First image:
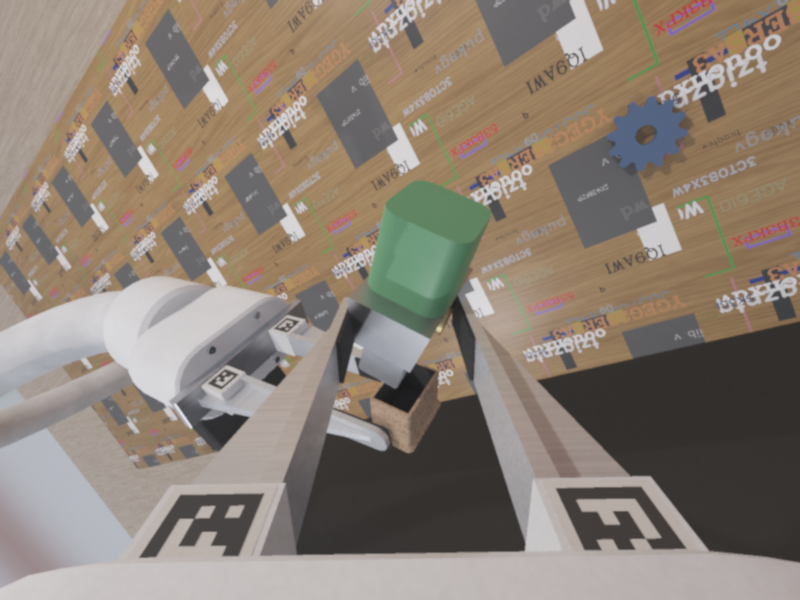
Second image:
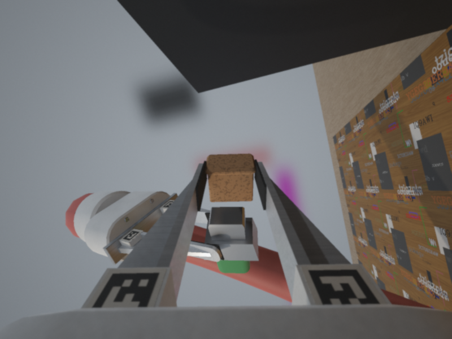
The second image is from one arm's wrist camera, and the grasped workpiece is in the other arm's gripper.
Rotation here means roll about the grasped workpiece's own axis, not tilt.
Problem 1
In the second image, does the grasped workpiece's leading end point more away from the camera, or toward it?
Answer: Toward
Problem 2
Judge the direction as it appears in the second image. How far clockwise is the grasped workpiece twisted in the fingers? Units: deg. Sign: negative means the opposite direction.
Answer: -26
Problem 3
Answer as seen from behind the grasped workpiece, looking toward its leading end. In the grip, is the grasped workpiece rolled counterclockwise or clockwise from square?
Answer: Clockwise
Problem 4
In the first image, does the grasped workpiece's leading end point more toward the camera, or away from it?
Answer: Away
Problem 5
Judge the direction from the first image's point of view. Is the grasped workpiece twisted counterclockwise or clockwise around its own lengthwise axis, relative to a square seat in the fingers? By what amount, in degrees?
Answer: Clockwise, 26 degrees
